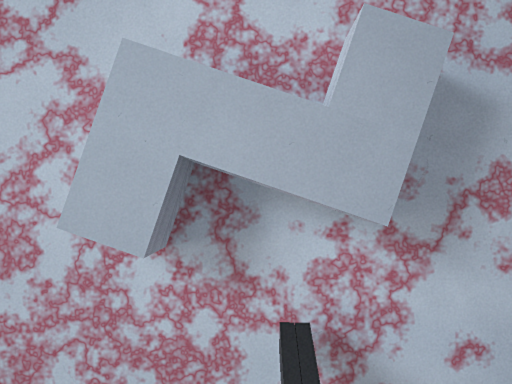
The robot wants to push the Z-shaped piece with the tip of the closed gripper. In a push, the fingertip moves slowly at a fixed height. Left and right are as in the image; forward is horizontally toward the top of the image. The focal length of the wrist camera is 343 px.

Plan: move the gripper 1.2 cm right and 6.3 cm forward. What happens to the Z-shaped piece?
It slides, and turns counterclockwise by about 25° (seen from above).
